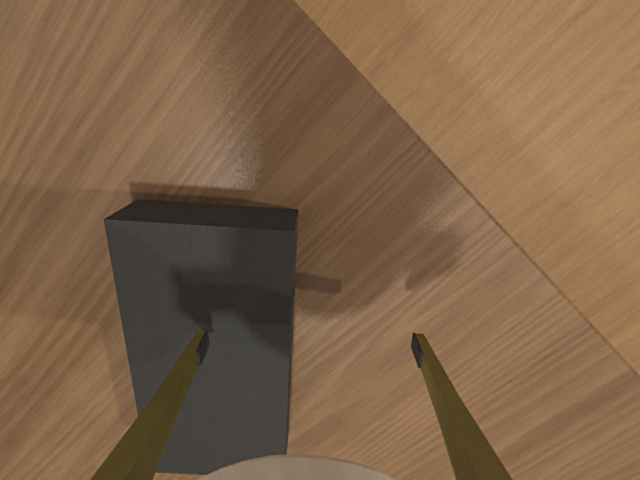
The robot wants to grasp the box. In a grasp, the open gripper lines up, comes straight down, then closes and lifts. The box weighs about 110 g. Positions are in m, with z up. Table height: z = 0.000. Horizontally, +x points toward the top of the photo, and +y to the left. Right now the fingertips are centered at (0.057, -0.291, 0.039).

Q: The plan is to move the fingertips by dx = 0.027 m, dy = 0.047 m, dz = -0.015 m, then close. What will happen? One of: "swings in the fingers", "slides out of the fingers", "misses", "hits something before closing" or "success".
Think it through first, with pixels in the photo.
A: Open fingertips: (115, 273) and (314, 275)
Their height above the table: 0.025 m
Way in: clear.
The fingers overlap it by 0.007 m from their tips.
Width at the pads: 0.084 m
Once gripped, the pads press on it about 5° from head-on.
Weight: about 110 g
Center of mass: (217, 351), 0.055 m horizontally from the middle of where it's gripped
The pads can hold that.
Answer: success
